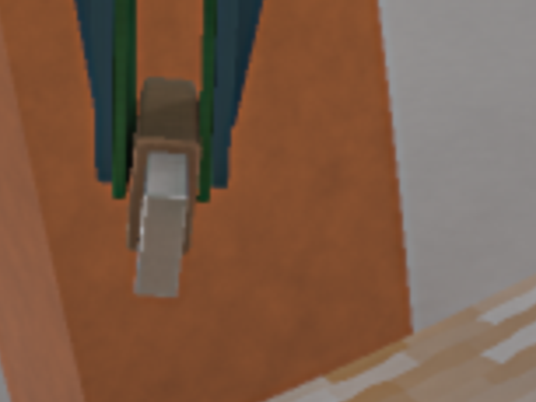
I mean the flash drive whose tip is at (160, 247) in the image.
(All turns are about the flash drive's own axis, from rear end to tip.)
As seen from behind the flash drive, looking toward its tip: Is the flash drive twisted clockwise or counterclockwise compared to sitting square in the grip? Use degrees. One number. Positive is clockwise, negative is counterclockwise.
-4.2
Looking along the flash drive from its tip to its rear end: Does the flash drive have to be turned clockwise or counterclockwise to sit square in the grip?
counterclockwise
